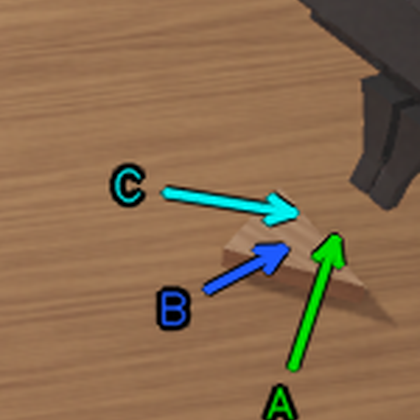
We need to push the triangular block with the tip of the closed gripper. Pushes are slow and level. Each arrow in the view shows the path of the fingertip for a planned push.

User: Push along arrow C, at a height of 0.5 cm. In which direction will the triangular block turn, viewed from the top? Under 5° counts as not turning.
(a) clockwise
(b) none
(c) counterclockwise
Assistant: a
